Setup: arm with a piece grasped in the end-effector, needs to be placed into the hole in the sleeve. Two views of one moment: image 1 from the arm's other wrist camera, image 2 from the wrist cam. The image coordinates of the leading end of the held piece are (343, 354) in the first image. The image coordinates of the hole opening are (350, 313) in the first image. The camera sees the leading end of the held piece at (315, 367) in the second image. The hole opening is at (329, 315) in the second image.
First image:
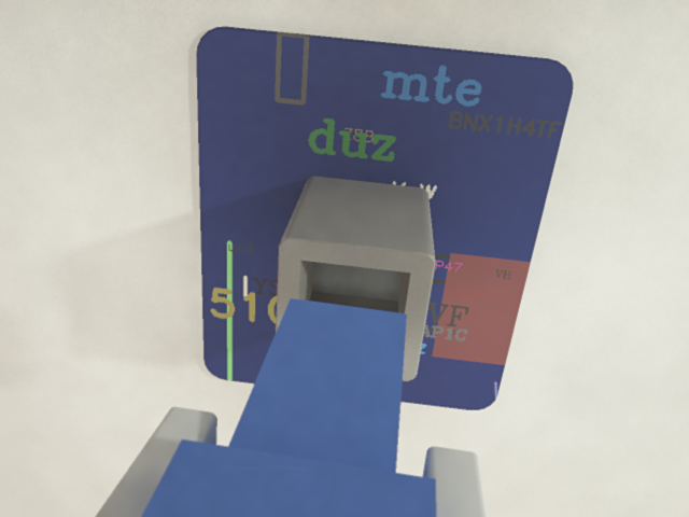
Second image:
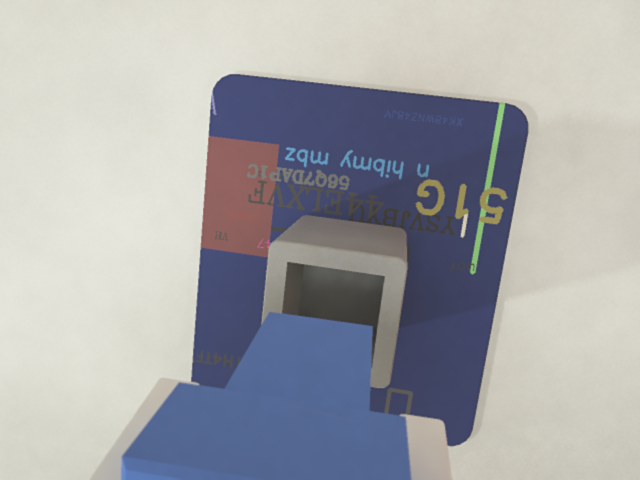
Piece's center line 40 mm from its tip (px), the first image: (312, 493)
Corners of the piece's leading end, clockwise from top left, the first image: (290, 298), (406, 314), (393, 407), (285, 391)
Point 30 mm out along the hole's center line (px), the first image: (340, 384)
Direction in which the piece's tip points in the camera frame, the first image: [0.13, -0.43, 0.89]
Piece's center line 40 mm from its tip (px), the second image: (289, 461)
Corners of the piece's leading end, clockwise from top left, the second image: (269, 311), (372, 326), (359, 421), (260, 405)
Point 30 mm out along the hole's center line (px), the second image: (314, 356)
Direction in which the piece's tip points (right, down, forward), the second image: [0.10, -0.20, 0.97]
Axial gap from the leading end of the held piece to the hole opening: 25 mm
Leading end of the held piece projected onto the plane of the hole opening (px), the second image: (328, 331)
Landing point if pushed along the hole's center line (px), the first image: (352, 297)

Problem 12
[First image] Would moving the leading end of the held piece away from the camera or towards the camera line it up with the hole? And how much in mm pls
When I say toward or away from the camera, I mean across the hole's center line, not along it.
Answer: Away, 5 mm

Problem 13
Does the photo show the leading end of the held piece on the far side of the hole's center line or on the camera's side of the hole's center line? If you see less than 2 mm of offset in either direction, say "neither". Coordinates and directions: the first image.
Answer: Camera's side

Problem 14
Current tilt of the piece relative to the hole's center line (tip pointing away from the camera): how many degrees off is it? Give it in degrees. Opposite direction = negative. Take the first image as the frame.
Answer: 0

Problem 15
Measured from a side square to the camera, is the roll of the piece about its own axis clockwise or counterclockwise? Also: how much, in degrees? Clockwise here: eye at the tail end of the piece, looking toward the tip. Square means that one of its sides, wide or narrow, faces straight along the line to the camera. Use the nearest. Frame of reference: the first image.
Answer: Counterclockwise, 6°

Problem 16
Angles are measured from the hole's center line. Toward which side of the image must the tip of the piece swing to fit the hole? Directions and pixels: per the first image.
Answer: Left

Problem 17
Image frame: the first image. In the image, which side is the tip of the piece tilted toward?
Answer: Right
